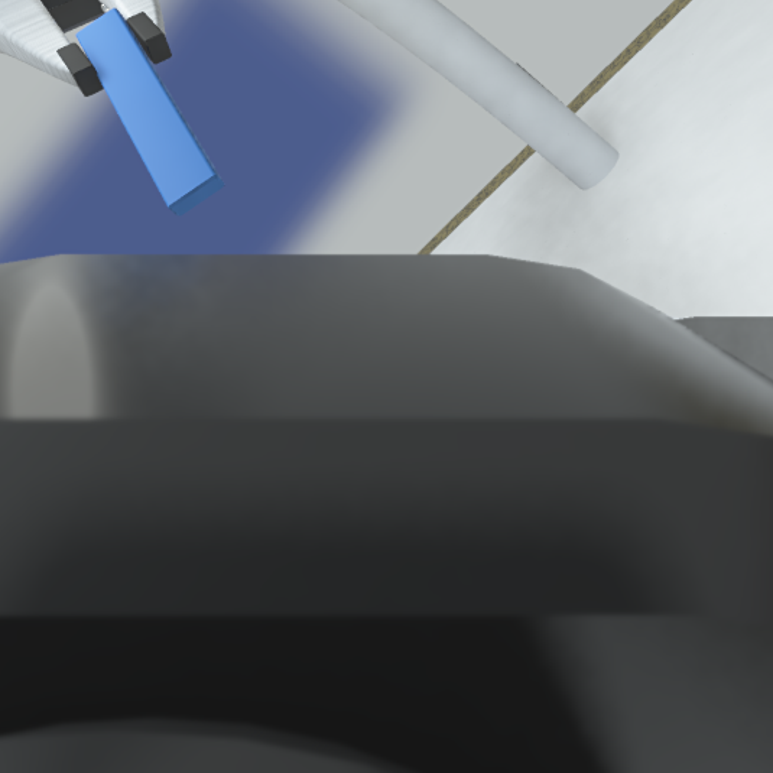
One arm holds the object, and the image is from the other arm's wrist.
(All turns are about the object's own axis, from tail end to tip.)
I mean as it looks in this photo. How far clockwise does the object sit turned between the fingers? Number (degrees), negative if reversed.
-15.6
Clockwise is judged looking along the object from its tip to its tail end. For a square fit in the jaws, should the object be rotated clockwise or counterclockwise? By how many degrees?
Clockwise, 15.6°
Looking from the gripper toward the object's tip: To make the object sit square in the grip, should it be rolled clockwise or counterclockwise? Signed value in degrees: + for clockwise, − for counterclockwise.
-15.6
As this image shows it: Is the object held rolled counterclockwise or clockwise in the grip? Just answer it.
Counterclockwise
